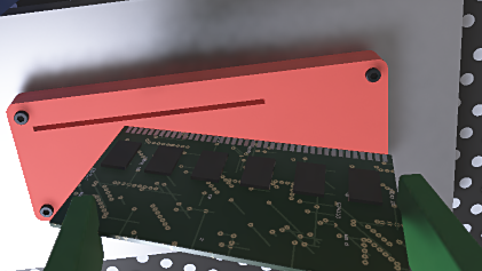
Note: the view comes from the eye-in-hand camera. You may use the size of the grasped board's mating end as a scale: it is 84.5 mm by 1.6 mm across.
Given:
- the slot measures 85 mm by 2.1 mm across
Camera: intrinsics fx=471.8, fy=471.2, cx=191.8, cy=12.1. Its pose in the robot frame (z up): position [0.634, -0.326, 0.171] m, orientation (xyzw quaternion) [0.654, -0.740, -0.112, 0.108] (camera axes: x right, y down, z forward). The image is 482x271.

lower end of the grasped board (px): x=247, y=140
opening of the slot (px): x=148, y=115
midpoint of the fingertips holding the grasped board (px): x=247, y=217
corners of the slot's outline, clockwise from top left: x=36, y=126, x=260, y=99, x=260, y=104, x=38, y=131
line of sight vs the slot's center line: 30°
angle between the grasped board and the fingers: 18°
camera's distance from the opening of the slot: 17.6 cm
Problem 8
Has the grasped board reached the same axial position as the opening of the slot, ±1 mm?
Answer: no
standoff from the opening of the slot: 0.0226 m
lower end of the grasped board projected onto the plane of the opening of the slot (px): x=239, y=105
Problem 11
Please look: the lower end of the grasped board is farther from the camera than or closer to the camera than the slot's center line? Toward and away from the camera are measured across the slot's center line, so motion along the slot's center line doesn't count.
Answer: closer
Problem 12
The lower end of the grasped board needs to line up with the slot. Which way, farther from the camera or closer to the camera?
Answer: farther
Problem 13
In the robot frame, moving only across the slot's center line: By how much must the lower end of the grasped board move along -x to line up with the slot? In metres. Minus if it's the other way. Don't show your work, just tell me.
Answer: -0.0003
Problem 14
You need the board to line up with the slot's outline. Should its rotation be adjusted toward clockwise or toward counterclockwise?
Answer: It should be adjusted toward counterclockwise.
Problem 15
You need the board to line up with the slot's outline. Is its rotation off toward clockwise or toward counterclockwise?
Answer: It's off toward clockwise.
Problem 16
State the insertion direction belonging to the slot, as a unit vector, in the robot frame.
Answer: [0.00, 0.00, -1.00]
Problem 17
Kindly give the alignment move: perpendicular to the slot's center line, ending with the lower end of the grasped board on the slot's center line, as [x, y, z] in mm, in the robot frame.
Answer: [0.3, 33.2, 0.0]
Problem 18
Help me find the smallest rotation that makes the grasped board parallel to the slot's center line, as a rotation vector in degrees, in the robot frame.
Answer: [18, -1, 0]
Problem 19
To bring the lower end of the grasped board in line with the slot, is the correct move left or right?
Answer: left
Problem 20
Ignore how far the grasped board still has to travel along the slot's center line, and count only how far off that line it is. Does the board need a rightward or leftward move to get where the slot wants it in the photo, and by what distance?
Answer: Leftward, 33.1 mm
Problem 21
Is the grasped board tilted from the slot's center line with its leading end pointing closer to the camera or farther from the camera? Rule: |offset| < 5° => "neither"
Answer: neither
